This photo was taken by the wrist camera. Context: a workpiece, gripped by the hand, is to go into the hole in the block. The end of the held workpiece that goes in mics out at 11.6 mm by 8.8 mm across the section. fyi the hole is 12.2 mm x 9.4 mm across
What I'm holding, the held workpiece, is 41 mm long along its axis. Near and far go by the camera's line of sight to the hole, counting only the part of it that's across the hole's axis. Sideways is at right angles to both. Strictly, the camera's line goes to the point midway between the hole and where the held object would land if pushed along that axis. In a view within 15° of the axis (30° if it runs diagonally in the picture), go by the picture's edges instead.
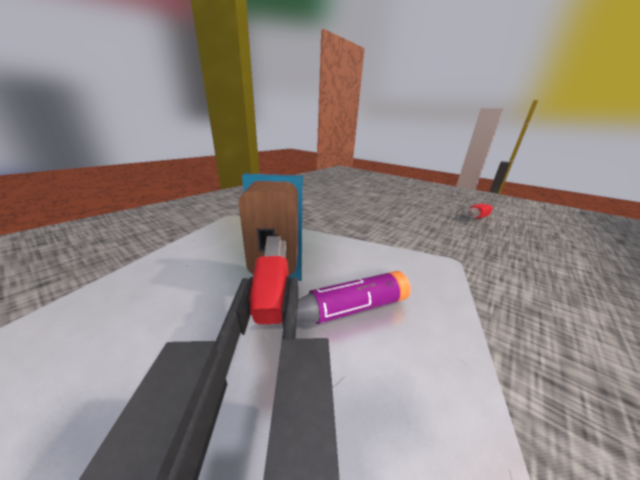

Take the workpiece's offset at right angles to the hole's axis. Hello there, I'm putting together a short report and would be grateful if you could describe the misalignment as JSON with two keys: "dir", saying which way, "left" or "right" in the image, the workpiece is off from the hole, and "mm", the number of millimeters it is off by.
{"dir": "right", "mm": 5}
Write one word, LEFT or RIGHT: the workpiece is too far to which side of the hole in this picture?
RIGHT
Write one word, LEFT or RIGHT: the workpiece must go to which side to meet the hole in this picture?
LEFT
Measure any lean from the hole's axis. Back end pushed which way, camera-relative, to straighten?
Toward the camera.
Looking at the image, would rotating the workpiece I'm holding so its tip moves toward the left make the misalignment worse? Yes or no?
Yes
